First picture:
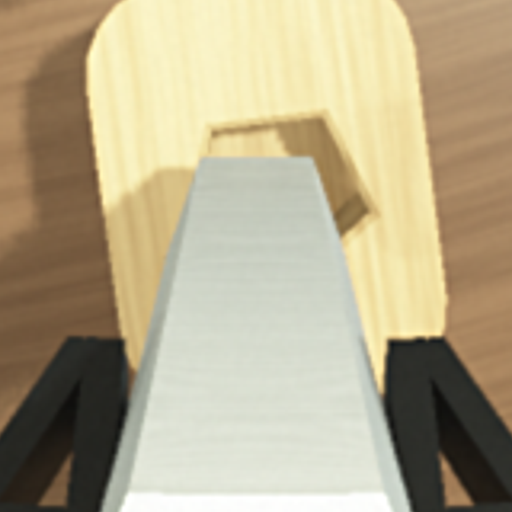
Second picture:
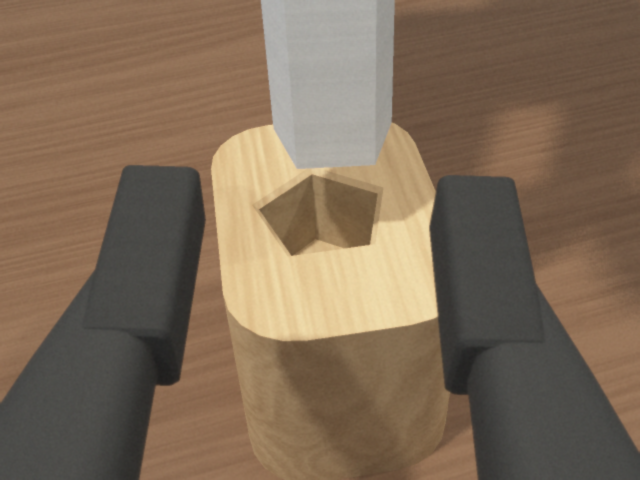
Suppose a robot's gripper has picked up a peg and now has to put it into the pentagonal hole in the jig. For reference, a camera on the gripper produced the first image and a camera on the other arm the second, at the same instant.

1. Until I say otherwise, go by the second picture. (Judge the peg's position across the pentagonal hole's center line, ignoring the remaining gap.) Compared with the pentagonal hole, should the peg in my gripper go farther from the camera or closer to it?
It should go closer to the camera.
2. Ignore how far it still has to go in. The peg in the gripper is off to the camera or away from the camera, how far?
Away from the camera, 0.9 mm.
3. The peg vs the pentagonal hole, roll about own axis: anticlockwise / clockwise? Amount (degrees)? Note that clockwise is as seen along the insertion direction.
clockwise, 7°
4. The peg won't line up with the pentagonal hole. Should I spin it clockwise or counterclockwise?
Spin it 7° counterclockwise.
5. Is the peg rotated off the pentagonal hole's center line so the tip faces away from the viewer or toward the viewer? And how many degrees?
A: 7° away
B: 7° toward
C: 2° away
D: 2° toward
D
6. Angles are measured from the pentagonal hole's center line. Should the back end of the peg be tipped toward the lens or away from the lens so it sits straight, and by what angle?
Toward the lens, 2°
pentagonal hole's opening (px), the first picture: [277, 198]
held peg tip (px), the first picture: [256, 229]
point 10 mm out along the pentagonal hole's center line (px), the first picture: [277, 212]
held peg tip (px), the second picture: [333, 136]
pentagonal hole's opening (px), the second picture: [321, 210]
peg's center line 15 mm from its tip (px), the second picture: [330, 57]
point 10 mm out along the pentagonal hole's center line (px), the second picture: [320, 167]
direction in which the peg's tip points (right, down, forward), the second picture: [0.04, 0.74, 0.67]
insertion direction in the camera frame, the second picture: [0.03, 0.72, 0.70]
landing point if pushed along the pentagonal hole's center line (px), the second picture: [335, 206]
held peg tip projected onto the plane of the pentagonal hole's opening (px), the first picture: [256, 204]
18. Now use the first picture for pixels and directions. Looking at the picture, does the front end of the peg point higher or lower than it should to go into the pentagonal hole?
higher
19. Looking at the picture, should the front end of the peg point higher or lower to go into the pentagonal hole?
lower
